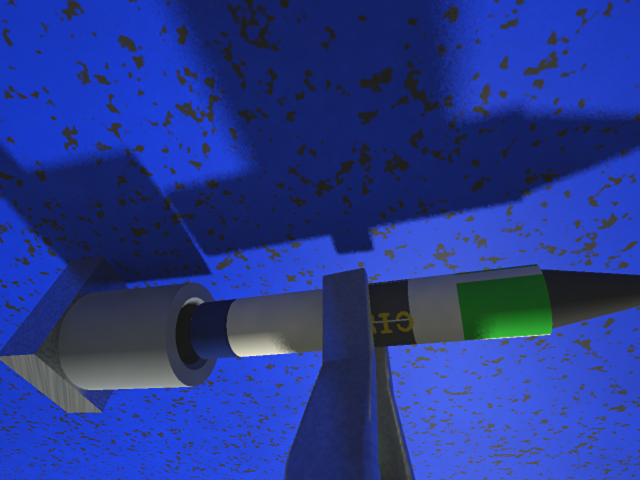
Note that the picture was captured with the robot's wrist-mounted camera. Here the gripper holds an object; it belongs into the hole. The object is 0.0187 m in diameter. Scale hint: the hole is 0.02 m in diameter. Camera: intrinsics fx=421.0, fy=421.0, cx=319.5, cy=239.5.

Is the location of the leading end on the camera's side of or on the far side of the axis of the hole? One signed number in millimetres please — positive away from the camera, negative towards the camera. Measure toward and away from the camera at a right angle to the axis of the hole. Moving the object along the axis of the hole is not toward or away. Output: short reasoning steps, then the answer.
Leading end at [204, 330], hole at [196, 333]
Gap along the axis ≈ 1.8 mm
Pushed straight in, it lands at [199, 330]
Its miss has a component of 3.1 px away from the camera
Scale that way ≈ 1.6 px/mm
Offset = 3.1 / 1.6 = 1.9 mm
Answer: 1.9
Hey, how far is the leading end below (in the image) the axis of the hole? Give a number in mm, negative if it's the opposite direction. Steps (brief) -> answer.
Leading end at [204, 330], hole at [196, 333]
Gap along the axis ≈ 1.8 mm
Pushed straight in, it lands at [199, 330]
Its miss has a component of 1.9 px up in the image
Scale that way ≈ 3.04 px/mm
Offset = 1.9 / 3.04 = 0.6 mm
Answer: -0.6
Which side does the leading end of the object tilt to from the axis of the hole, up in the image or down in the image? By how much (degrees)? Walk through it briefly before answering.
Leading end at [204, 330]
50 mm back along its center line: [347, 317]
If it were straight, that would be at [349, 320]
The difference has a component of 3.5 px up in the image
At about 3.33 px/mm, that's 3.5 / 3.33 = 1.1 mm
Its rear end leans asin(1.1 / 50) = 1° that way, so its leading end points down in the image
Answer: 1 degree down
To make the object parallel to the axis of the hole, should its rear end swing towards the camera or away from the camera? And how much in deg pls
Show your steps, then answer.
If it were straight, the object would be seen about 60° from end-on
It's seen about 57° from end-on
Its rear end leans 60 - 57 = 3° towards the camera, so its leading end points away from the camera
Answer: 3 degrees away
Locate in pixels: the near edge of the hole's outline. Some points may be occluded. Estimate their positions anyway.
[178, 334]
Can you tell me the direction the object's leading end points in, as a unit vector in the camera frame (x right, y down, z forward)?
[-0.95, 0.14, 0.29]
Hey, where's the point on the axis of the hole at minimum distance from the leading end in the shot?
[201, 332]
